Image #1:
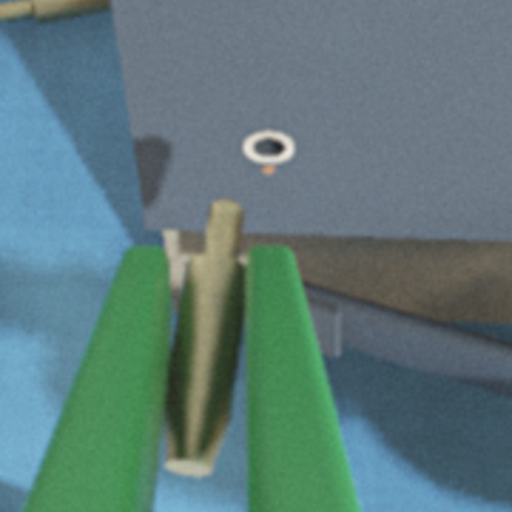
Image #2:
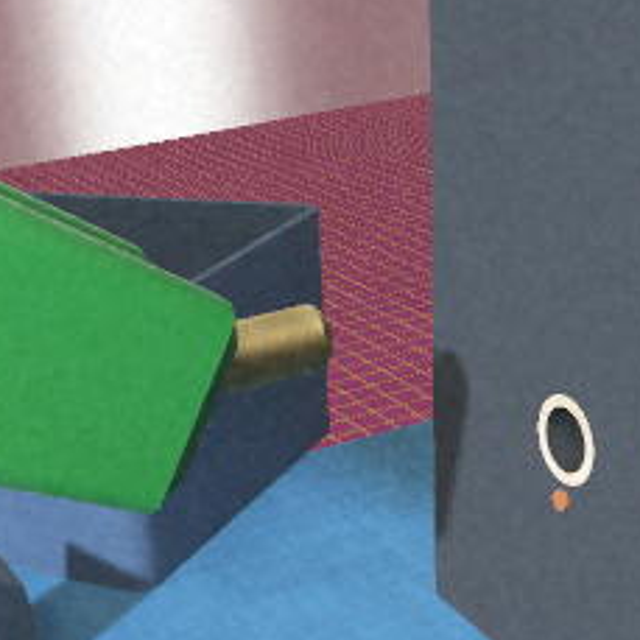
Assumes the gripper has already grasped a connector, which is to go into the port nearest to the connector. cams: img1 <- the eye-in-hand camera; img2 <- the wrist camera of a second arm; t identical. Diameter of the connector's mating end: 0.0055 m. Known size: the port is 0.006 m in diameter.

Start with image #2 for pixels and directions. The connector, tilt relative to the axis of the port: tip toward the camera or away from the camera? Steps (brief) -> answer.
Tip at (324, 335)
10 mm back along its center line: (208, 363)
If it were straight, that would be at (211, 361)
The difference has a component of 3.7 px away from the camera
At about 4.07 px/mm, that's 3.7 / 4.07 = 0.9 mm
Its back end leans asin(0.9 / 10) = 5° that way, so its tip points toward the camera
So: Toward
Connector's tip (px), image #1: (227, 205)
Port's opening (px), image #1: (269, 147)
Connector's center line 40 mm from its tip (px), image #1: (189, 461)
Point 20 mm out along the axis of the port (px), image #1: (264, 250)
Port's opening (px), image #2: (565, 440)
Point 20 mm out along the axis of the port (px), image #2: (360, 495)
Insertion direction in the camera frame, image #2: [0.92, -0.27, 0.29]
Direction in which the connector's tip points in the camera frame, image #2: [0.94, -0.27, 0.20]
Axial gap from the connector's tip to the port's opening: 19.9 mm
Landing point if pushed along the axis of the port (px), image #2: (532, 287)
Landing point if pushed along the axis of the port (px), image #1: (234, 100)
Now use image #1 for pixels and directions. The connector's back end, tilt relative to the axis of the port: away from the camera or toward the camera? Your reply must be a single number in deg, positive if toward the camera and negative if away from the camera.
-3
